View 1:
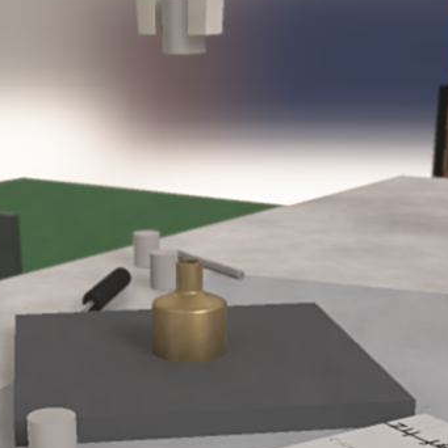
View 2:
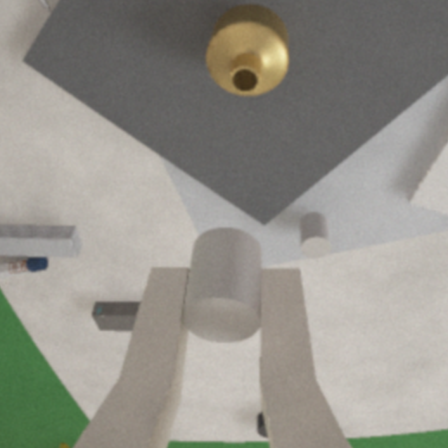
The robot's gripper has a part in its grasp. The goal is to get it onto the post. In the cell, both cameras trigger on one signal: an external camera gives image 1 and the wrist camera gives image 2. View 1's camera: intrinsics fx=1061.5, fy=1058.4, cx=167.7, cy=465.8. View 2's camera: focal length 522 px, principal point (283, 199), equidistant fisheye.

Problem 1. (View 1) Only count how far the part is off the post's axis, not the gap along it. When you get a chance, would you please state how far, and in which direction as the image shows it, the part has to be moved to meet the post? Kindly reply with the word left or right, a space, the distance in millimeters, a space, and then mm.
right 2 mm
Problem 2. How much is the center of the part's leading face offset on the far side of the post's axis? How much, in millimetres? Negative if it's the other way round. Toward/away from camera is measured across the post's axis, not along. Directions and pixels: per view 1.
-2
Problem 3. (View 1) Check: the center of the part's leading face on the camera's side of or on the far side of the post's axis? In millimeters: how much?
Camera's side, 2 mm
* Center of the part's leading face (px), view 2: (227, 251)
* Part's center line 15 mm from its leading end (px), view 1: (183, 8)
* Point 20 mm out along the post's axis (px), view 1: (189, 210)
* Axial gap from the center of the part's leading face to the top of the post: 78 mm
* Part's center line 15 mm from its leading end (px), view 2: (223, 304)
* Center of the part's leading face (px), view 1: (184, 53)
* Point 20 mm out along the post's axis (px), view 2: (241, 109)
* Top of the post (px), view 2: (244, 80)
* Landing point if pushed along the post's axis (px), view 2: (244, 87)
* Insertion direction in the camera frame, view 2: [-0.01, -0.64, 0.77]
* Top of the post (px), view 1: (189, 261)
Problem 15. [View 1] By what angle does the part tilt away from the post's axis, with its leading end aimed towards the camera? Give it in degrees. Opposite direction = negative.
-1.4
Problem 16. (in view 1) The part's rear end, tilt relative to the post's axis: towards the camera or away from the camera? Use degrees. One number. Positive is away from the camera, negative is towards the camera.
-1.4
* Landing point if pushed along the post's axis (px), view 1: (184, 262)
